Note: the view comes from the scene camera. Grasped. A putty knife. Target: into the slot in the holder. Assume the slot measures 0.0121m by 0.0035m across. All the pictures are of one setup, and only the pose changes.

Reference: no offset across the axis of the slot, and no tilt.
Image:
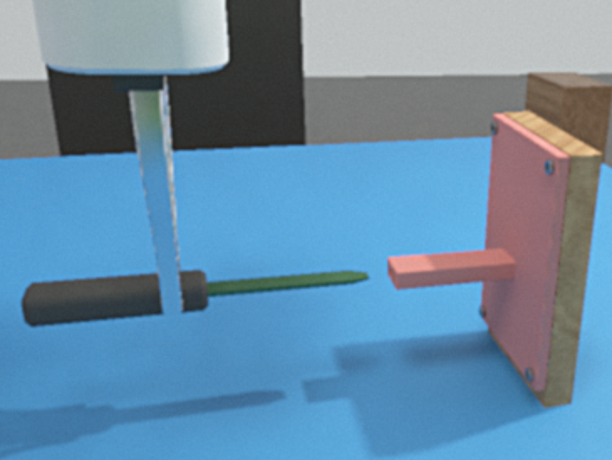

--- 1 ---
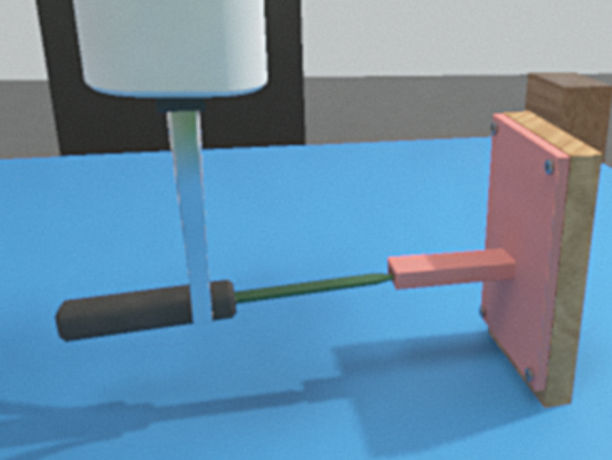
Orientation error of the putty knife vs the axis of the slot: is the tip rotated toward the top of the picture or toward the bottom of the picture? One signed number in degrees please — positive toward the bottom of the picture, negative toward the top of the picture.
-3
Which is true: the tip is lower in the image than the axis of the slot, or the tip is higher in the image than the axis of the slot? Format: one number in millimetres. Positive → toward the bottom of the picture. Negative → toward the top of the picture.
1.3
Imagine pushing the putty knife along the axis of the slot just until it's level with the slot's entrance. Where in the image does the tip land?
(393, 276)

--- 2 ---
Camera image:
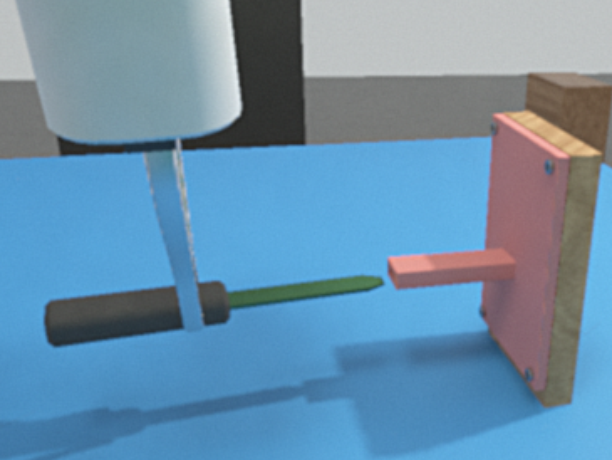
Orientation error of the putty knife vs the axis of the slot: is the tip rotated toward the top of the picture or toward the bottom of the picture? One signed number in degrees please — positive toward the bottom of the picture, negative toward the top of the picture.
-2
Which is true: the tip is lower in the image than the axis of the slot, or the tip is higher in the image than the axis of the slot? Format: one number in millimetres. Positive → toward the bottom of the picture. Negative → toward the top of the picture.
2.8
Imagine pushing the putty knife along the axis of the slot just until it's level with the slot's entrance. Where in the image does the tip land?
(390, 280)

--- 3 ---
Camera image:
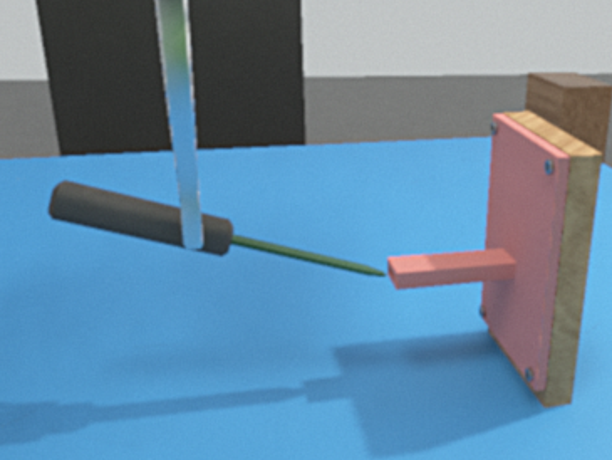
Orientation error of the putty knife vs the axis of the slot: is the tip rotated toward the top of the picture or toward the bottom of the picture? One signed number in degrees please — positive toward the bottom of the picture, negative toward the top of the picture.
17
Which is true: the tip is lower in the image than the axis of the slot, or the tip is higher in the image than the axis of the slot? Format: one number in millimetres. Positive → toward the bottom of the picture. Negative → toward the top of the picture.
0.0
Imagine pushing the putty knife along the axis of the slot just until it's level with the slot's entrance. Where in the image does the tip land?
(391, 273)

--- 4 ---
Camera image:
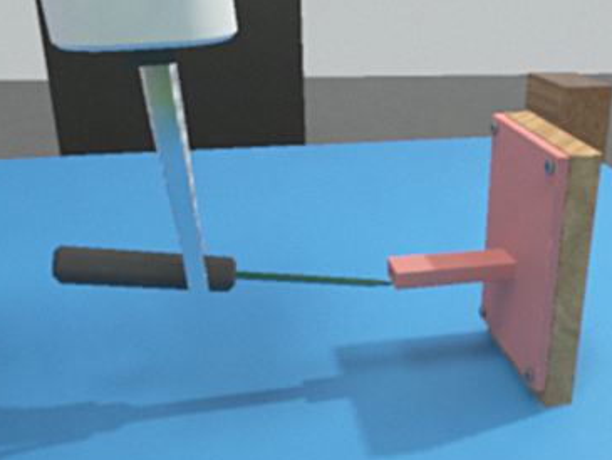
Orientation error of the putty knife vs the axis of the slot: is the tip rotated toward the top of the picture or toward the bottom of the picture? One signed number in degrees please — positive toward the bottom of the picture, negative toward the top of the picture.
8
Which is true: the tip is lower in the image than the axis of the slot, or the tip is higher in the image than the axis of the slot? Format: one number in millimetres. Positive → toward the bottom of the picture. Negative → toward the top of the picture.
4.6
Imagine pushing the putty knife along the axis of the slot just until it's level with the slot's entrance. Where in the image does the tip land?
(391, 284)

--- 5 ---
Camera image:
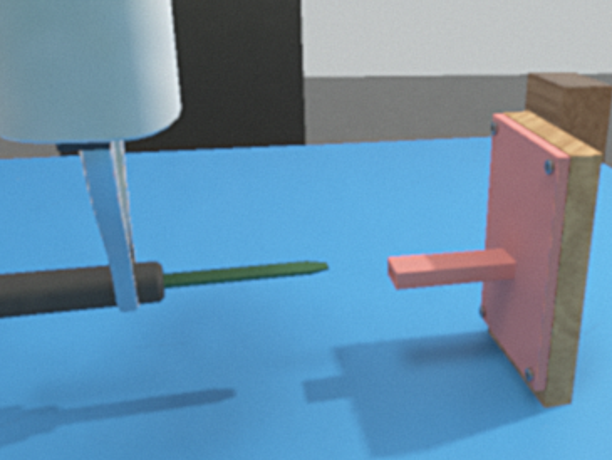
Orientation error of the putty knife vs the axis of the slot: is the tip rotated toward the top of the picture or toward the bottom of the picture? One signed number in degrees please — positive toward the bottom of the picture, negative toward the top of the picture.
-1
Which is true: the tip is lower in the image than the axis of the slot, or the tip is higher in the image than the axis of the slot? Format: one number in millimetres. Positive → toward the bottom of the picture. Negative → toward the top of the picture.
-5.7
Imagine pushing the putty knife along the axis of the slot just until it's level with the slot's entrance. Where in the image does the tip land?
(388, 261)

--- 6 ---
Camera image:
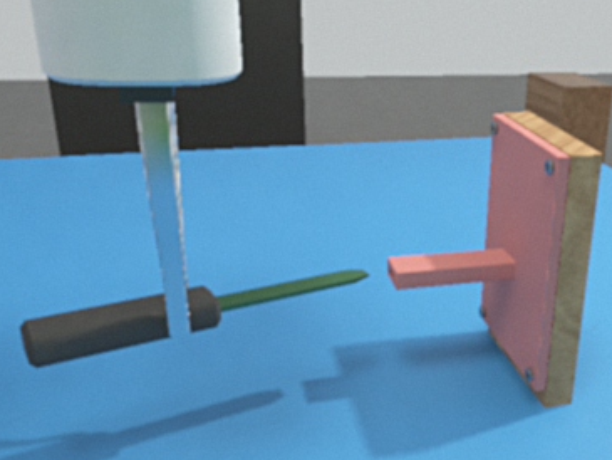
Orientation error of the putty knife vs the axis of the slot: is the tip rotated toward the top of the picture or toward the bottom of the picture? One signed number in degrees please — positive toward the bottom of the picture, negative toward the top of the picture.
-6
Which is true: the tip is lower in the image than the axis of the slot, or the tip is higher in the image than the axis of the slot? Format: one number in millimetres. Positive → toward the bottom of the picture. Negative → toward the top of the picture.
-1.2
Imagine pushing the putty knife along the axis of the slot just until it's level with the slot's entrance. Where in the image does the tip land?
(390, 270)

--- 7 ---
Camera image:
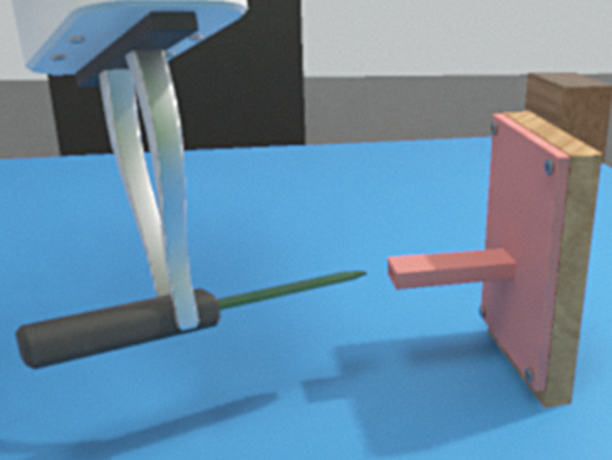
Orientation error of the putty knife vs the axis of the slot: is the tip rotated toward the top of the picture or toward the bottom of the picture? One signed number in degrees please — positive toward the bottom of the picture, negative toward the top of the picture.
-7
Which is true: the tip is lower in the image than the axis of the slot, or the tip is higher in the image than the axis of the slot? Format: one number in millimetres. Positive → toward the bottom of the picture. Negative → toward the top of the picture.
-1.6
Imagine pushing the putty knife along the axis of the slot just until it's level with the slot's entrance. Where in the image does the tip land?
(391, 269)
